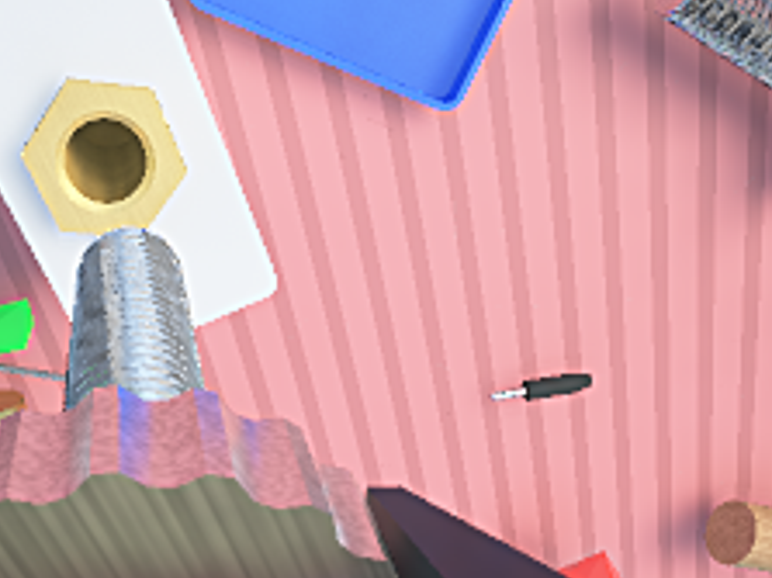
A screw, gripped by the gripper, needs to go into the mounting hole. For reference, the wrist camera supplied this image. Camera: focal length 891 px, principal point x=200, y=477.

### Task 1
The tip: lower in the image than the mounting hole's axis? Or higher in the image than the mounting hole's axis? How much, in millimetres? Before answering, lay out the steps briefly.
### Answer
Tip at x=130, y=278, mounting hole at x=105, y=164
Gap along the axis ≈ 65.9 mm
Pushed straight in, it lands at x=126, y=183
Its miss has a component of 19.7 px toward the bottom of the picture
Scale that way ≈ 4.22 px/mm
Offset = 19.7 / 4.22 = 4.7 mm
Final answer: lower, 4.7 mm
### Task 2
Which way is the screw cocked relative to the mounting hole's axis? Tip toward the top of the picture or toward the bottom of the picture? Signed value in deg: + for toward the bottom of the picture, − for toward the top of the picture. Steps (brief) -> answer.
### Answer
Tip at x=130, y=278
50 mm back along its center line: x=135, y=407
If it were straight, that would be at x=135, y=407
The difference has a component of 0.0 px toward the bottom of the picture
At about 6.5 px/mm, that's 0.0 / 6.5 = 0.0 mm
Its tail end leans asin(0.0 / 50) = 0° that way
Final answer: 0
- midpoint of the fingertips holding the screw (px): x=140, y=557
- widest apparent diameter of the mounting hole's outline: 87 px
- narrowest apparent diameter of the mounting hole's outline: 82 px
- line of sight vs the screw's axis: 20 degrees
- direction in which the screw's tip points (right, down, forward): [-0.08, -0.54, 0.84]
